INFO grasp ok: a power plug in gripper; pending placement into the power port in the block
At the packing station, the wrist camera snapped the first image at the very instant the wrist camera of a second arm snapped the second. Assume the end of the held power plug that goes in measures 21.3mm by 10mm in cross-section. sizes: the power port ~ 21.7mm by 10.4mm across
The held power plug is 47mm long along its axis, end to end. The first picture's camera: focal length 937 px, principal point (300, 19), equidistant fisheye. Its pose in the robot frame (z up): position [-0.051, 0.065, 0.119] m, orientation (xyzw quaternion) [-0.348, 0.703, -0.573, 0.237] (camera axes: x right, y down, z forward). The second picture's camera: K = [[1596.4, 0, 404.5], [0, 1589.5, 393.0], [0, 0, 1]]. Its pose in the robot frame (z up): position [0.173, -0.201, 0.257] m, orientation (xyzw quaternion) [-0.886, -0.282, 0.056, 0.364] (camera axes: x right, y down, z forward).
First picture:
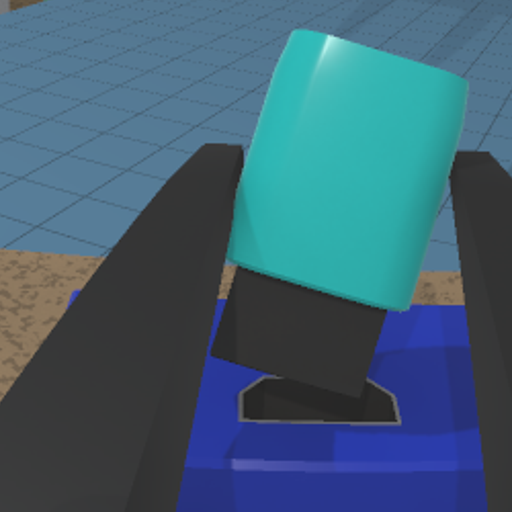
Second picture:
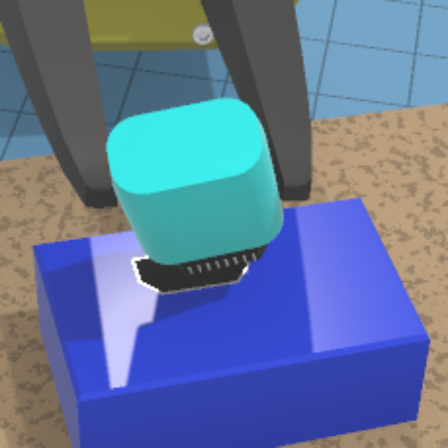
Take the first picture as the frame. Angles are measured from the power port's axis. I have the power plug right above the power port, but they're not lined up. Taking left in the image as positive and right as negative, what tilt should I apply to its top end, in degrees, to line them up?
13°
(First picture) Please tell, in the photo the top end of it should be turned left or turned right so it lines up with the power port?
left
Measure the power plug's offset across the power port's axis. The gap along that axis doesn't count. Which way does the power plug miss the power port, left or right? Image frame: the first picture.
left
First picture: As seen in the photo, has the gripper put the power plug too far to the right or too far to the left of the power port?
It has put it too far to the left.
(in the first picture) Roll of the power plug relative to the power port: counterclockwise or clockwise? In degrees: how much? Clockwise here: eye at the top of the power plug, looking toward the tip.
6 degrees clockwise
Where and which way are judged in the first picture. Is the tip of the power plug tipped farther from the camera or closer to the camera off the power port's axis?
closer
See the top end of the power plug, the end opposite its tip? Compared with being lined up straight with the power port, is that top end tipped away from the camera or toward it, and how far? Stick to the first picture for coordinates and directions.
Away from the camera, 25 degrees.
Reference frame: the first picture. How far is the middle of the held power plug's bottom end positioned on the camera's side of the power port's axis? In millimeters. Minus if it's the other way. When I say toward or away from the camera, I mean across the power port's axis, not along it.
1.1
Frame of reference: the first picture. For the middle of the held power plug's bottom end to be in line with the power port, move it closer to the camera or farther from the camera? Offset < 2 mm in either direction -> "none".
none
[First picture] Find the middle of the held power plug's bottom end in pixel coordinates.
(283, 372)
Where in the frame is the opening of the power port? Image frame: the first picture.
(318, 399)
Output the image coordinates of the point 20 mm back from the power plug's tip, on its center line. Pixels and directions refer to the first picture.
(325, 239)
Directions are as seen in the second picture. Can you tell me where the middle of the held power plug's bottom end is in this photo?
(219, 244)
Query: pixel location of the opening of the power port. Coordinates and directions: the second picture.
(193, 269)
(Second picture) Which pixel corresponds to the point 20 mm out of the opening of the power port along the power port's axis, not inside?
(194, 193)
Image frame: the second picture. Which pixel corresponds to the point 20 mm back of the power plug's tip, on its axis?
(205, 205)
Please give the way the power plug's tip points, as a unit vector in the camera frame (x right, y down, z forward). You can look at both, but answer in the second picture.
[0.02, 0.27, 0.96]
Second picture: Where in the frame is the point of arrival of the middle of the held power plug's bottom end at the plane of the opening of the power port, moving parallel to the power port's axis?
(218, 263)
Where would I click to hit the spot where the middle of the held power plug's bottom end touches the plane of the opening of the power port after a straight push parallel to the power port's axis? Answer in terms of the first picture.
(281, 401)
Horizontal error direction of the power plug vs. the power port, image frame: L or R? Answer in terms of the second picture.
R
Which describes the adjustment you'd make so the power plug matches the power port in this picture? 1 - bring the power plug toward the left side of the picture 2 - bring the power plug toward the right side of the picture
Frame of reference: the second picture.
1
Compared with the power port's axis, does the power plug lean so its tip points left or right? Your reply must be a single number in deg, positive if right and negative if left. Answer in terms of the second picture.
8
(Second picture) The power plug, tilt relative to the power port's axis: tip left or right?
right
